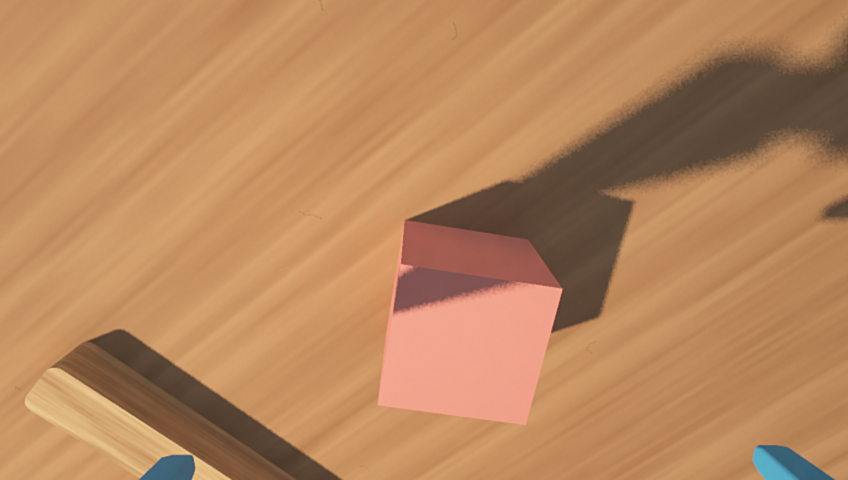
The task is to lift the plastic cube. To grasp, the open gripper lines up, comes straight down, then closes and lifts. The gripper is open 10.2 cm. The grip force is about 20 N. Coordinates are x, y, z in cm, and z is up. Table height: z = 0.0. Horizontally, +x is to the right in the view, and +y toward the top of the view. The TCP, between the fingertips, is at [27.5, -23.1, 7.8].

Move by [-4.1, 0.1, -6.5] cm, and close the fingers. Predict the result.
A finger hits the plastic cube on the way in.
